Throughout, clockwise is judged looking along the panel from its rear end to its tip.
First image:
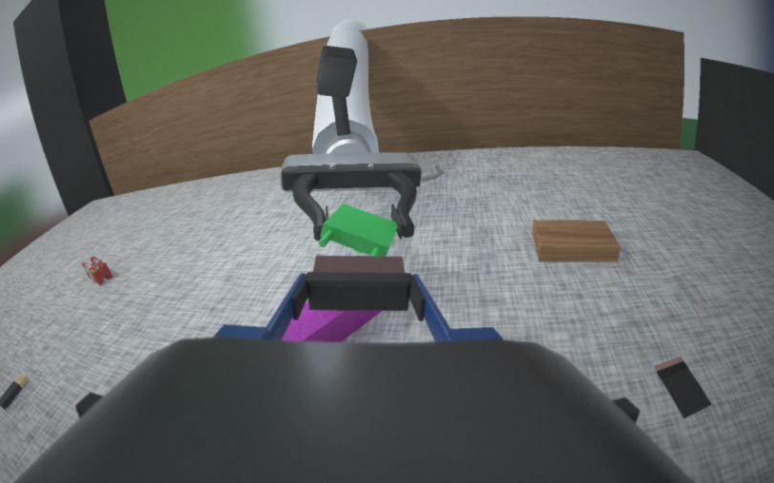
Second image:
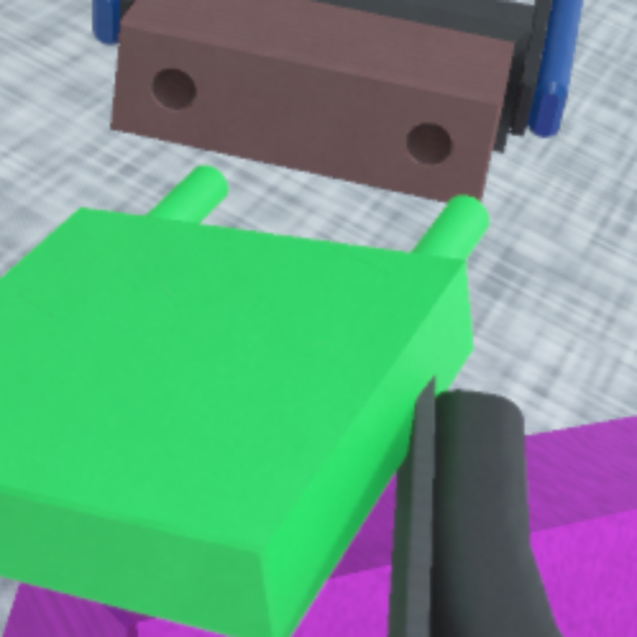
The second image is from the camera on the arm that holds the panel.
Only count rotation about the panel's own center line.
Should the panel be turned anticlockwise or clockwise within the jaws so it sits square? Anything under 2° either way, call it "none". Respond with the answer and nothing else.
clockwise

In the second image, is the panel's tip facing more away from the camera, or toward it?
away
